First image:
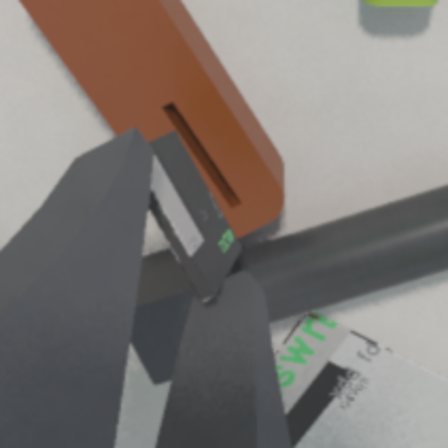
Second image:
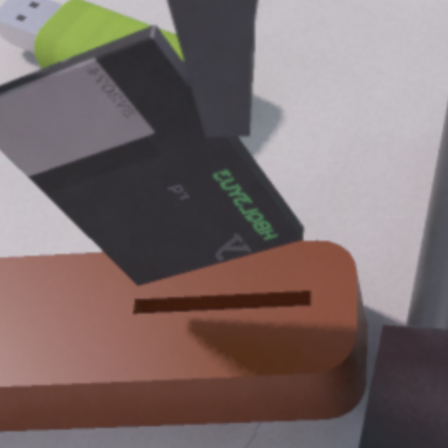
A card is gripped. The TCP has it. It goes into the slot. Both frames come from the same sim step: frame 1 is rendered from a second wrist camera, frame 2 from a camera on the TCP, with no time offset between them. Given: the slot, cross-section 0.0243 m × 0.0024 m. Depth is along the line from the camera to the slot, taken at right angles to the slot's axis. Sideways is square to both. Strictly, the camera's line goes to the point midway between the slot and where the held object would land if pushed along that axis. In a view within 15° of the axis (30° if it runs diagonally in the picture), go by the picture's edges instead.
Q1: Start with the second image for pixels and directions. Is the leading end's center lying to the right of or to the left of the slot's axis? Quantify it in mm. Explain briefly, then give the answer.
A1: Leading end at (219, 258), slot at (221, 302)
Gap along the axis ≈ 10.3 mm
Pushed straight in, it lands at (237, 302)
Its miss has a component of 14.3 px right
Scale that way ≈ 7.48 px/mm
Offset = 14.3 / 7.48 = 1.9 mm
Final answer: right, 1.9 mm
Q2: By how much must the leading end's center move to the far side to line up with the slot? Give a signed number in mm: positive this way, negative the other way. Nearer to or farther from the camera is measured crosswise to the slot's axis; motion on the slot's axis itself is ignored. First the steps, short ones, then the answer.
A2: The second image: leading end at (219, 258), slot at (221, 302)
The first image: leading end at (204, 191), slot at (203, 156)
Let g be the gap along the axis, d the offset away from the second image's camera, and s the offset to the right in the second image
s ≈ 1.9 mm
In the second image it looks 5.1 mm out along the axis: 0.58 g + 0.82 d - 0.01 s = 5.1
In the first image it looks 6.0 mm out along the axis: 0.44 g - 0.81 d + 0.38 s = 6.0
Solving: g = 10.2 mm, d = -1.0 mm
Final answer: 1.0
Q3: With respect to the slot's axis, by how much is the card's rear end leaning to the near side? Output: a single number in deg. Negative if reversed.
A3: -12
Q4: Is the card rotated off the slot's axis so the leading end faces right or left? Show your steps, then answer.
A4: Leading end at (219, 258)
30 mm back along its center line: (66, 83)
If it were straight, that would be at (149, 84)
The difference has a component of 77.0 px left
At about 10.06 px/mm, that's 77.0 / 10.06 = 7.7 mm
Its rear end leans asin(7.7 / 30) = 15° that way, so its leading end points right
Final answer: right
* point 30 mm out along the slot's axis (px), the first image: (187, 239)
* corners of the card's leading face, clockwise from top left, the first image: (165, 135), (175, 129), (242, 247), (232, 252)
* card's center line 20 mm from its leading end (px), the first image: (182, 212)
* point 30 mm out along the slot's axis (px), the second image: (158, 154)
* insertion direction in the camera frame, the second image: [0.10, 0.48, 0.87]
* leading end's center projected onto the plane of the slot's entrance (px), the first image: (208, 165)
